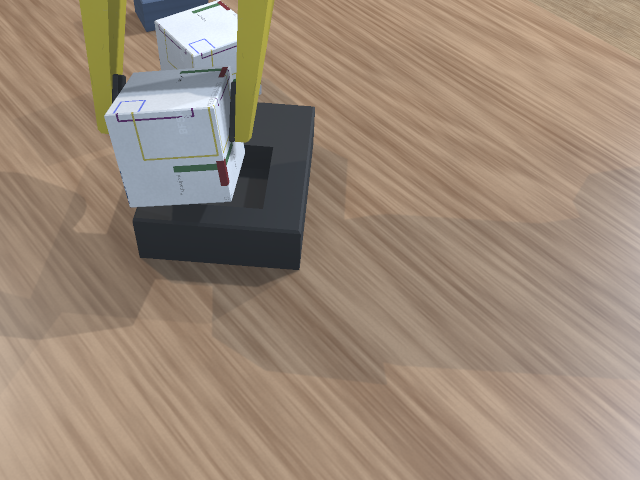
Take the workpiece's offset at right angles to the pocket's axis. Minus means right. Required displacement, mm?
-11 mm

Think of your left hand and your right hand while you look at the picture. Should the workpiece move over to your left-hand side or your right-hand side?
It should move over to the right-hand side.

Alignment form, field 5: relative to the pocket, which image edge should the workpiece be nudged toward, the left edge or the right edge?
Right edge

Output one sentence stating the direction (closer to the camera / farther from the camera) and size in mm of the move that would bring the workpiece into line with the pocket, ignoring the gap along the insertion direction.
Move it 19 mm farther from the camera.

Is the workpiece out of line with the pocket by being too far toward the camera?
Yes

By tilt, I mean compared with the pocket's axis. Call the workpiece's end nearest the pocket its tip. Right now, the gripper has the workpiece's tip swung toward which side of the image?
Right

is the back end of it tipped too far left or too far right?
left

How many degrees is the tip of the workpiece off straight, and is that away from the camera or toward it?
14°, toward the camera
